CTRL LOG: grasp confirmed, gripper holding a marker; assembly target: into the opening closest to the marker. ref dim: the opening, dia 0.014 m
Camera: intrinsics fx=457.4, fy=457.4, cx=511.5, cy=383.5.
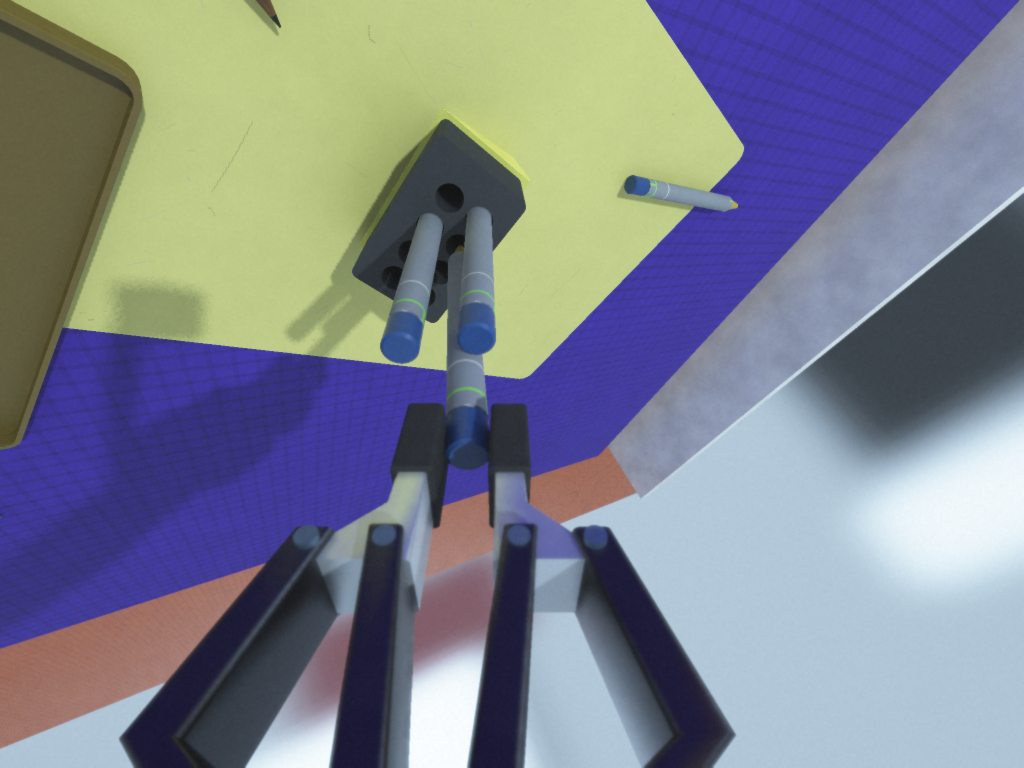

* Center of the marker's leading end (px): (460, 244)
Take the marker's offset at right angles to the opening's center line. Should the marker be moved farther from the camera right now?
Yes
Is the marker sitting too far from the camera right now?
No
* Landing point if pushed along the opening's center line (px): (460, 244)
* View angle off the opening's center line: 23°
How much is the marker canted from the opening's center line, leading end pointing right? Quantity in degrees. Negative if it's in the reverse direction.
-3
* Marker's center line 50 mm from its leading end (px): (462, 290)
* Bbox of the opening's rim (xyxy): [445, 234, 472, 260]
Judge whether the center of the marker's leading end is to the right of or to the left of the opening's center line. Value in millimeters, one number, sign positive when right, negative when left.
1
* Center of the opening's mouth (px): (459, 247)
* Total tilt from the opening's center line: 3°
